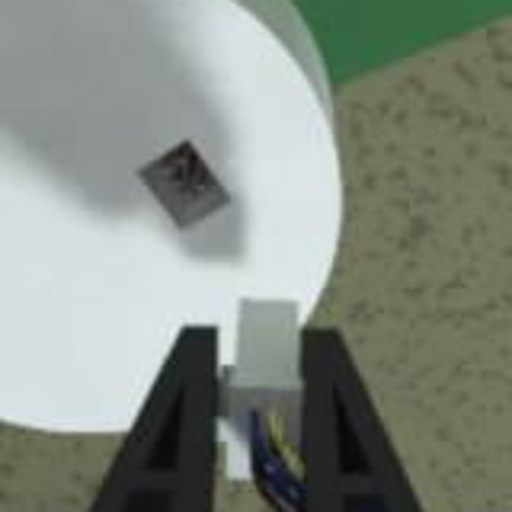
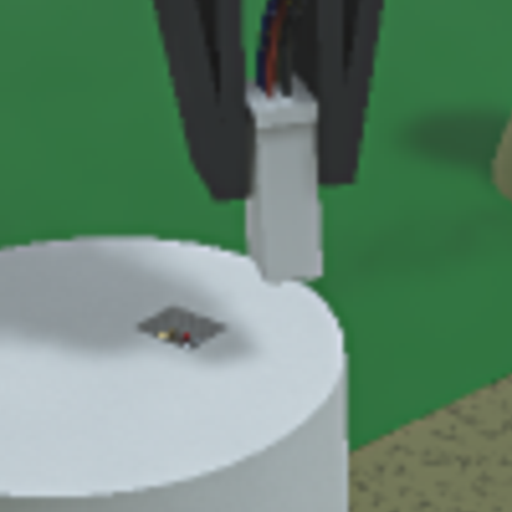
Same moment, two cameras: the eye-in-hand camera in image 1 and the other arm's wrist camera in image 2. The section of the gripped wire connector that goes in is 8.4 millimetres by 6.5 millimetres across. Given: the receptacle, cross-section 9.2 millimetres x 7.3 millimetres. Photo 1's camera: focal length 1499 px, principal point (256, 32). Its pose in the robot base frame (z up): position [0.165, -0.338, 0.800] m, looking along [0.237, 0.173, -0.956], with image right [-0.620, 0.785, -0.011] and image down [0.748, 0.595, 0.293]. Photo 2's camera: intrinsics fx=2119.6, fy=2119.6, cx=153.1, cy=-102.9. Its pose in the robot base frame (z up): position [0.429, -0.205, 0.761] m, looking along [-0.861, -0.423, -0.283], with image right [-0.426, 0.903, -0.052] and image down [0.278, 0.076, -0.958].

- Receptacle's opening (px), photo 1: (184, 186)
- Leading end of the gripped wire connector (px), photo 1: (267, 333)
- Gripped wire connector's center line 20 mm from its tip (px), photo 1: (264, 428)
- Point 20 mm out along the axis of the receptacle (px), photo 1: (173, 262)
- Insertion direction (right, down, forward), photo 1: [0.01, -0.29, 0.96]
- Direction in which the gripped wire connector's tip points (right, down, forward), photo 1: [0.03, -0.27, 0.96]
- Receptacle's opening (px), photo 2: (181, 327)
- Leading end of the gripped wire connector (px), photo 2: (284, 266)
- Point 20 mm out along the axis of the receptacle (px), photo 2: (172, 172)
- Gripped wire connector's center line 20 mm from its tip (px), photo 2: (275, 100)
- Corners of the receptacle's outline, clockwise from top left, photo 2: (132, 327), (173, 304), (230, 326), (189, 350)
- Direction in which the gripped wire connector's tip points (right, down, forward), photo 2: [0.07, 0.96, 0.26]
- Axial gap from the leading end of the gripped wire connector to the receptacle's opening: 12.2 mm
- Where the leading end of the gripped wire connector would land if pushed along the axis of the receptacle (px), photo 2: (288, 363)
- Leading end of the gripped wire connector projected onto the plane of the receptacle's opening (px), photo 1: (268, 282)

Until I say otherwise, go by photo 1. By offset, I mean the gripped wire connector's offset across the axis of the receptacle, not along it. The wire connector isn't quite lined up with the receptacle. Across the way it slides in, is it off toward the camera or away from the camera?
away

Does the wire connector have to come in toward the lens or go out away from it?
in

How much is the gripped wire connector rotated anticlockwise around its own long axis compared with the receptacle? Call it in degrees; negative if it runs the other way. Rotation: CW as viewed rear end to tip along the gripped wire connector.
-36

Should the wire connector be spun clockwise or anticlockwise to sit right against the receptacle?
anticlockwise

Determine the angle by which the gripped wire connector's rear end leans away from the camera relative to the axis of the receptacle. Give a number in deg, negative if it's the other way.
-1

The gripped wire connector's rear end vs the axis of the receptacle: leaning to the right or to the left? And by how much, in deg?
Left, 1°

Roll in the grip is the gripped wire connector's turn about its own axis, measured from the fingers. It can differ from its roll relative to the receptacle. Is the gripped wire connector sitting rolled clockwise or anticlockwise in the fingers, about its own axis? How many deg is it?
Clockwise, 1°

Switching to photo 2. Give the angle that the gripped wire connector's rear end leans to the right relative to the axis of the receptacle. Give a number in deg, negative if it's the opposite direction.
-1
